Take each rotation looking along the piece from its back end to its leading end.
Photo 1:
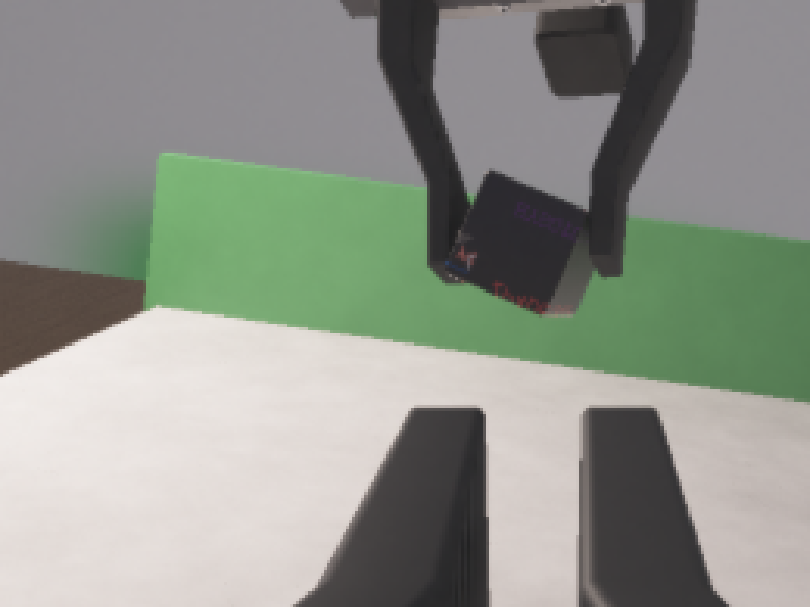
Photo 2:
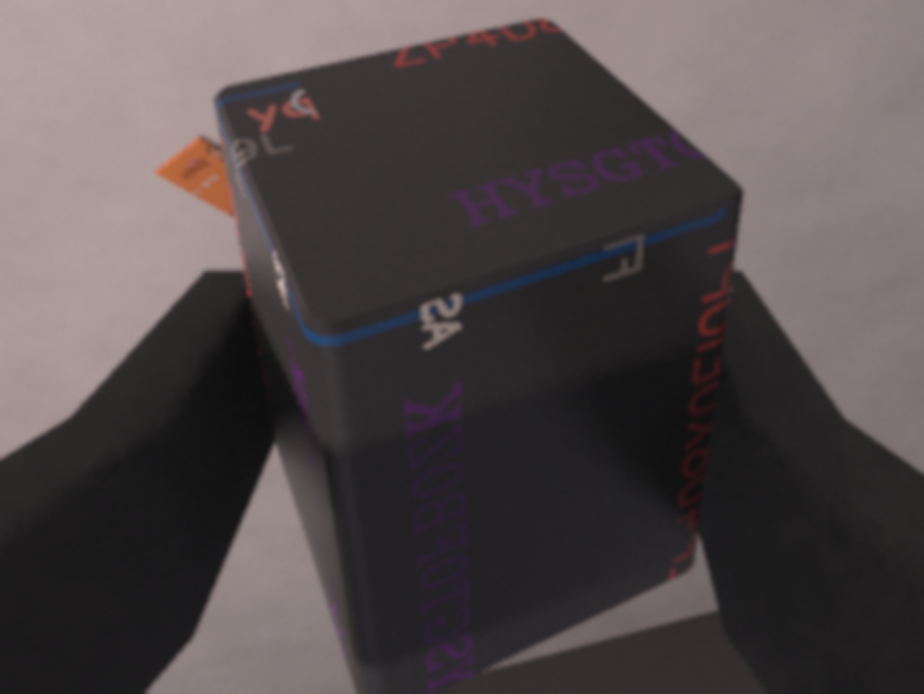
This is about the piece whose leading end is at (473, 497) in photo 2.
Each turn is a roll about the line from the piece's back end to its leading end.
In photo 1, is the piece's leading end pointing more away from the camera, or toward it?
toward
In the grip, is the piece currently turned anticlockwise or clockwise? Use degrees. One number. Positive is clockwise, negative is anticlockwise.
-26
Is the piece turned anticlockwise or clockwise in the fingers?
anticlockwise
